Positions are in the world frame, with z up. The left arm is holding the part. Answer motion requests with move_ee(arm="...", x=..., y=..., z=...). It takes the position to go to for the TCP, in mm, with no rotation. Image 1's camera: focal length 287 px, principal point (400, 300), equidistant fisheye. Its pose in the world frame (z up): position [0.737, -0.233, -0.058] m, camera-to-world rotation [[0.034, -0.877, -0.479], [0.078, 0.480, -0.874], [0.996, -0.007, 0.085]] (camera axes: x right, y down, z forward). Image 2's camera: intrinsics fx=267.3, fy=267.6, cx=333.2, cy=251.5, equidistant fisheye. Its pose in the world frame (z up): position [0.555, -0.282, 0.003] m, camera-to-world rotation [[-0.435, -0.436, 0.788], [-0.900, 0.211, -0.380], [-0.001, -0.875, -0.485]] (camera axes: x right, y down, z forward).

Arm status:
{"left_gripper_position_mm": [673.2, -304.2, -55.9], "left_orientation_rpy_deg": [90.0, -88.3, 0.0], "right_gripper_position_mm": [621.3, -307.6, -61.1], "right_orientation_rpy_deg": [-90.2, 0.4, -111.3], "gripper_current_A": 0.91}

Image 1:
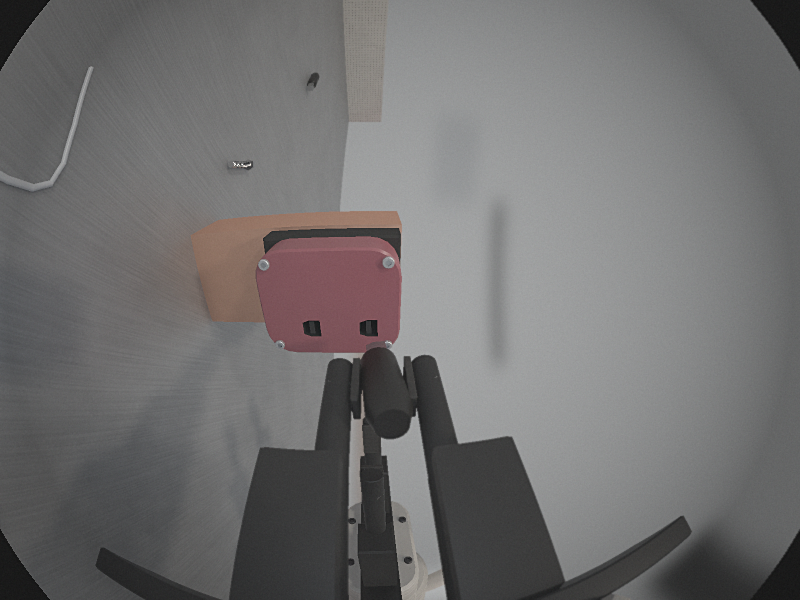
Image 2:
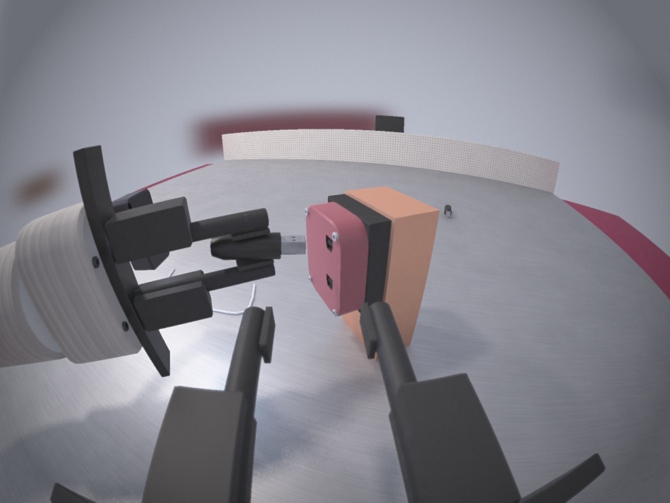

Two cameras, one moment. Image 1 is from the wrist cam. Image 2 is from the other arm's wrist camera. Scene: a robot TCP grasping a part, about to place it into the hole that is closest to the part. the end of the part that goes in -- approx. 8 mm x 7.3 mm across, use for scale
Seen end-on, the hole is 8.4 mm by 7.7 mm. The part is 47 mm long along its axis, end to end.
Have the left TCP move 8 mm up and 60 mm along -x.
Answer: move_ee(arm="left", x=613.2, y=-304.2, z=-47.9)
